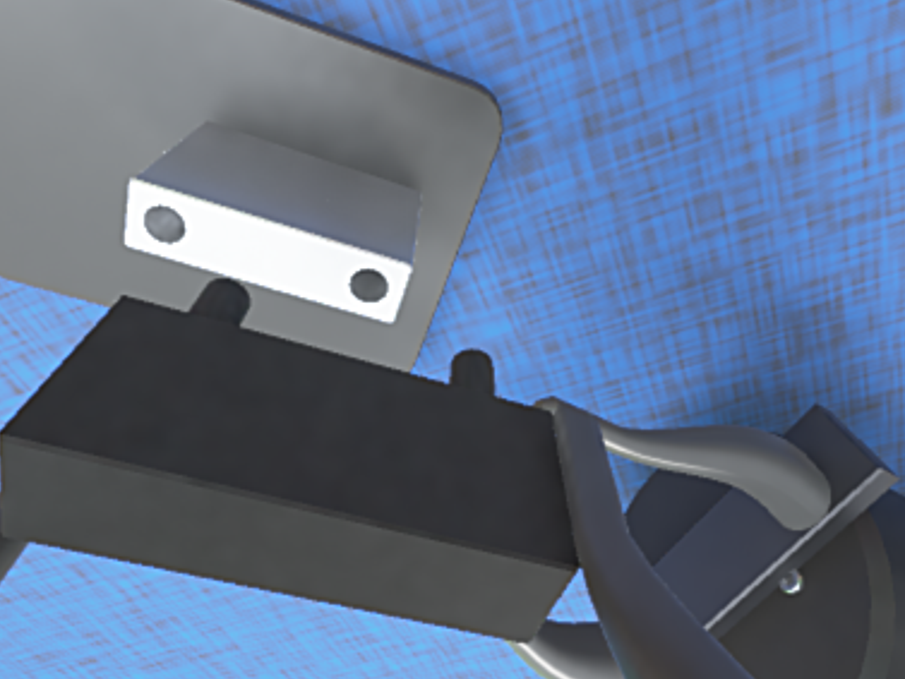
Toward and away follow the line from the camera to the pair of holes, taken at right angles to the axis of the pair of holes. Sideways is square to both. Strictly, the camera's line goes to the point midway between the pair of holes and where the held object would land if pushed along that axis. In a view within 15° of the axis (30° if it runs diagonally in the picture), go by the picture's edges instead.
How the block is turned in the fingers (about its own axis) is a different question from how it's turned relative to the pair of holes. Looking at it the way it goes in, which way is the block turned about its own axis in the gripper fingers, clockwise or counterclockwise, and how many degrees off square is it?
19° clockwise

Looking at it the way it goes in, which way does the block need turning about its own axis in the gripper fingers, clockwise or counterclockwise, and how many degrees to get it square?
19° counterclockwise

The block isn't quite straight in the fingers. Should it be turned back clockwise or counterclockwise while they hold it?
It should be turned back counterclockwise, 19 degrees.

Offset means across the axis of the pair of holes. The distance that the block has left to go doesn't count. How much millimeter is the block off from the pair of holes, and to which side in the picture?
16 mm to the right

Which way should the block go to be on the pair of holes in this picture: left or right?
left
